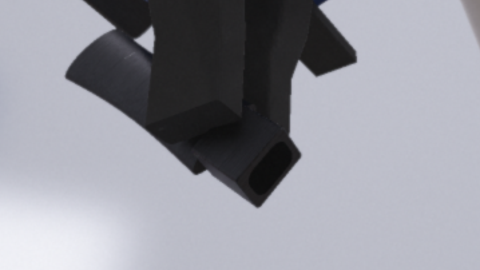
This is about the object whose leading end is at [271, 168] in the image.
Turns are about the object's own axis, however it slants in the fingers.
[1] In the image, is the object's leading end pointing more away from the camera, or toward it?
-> Toward
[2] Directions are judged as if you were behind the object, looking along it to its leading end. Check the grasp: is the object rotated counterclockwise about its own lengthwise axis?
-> Yes
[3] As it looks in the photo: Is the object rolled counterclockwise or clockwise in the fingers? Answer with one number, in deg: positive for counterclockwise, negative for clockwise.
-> -10
